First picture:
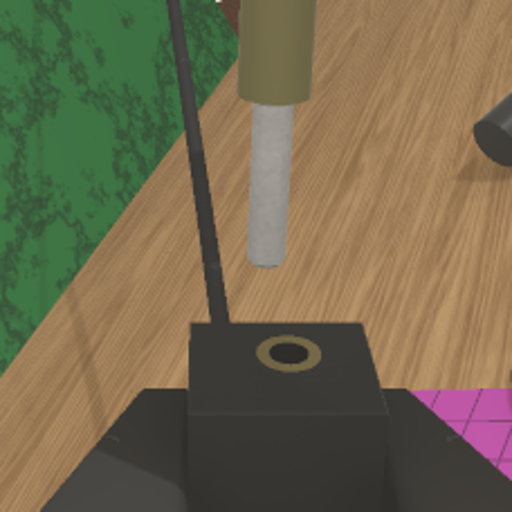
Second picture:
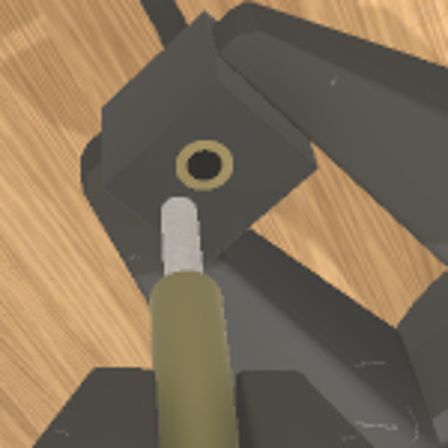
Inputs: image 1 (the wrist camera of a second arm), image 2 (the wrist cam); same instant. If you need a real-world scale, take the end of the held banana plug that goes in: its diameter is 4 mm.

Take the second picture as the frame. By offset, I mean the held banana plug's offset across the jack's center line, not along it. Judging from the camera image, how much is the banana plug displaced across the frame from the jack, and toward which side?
3.6 mm toward the left
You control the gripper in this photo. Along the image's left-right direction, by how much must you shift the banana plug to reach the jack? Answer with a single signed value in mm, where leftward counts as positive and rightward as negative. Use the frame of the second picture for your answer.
-3.6 mm
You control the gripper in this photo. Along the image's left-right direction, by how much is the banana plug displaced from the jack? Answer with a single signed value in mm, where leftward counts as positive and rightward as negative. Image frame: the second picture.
+3.6 mm
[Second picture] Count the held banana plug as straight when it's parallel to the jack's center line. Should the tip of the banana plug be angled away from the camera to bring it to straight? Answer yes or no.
no
